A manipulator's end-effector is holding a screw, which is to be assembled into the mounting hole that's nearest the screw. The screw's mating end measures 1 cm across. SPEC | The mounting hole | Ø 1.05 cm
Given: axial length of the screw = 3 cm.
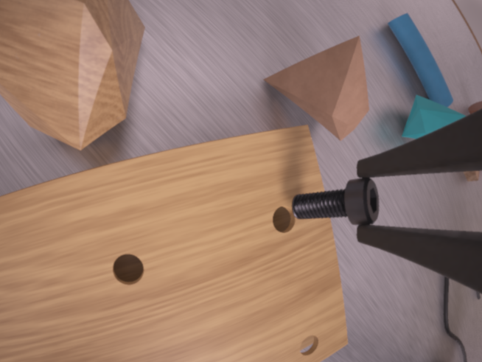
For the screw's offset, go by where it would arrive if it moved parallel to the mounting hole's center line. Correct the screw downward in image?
Yes

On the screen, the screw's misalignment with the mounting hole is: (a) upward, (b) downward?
(a) upward

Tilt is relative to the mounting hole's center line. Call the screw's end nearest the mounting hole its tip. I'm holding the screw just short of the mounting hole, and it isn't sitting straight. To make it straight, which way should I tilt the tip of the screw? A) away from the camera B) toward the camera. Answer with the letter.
A

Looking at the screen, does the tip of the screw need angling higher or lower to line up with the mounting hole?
Higher

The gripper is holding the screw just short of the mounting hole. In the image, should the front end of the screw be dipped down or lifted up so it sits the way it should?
up

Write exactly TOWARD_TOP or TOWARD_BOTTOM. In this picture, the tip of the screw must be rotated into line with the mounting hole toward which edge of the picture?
TOWARD_TOP

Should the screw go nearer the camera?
Yes
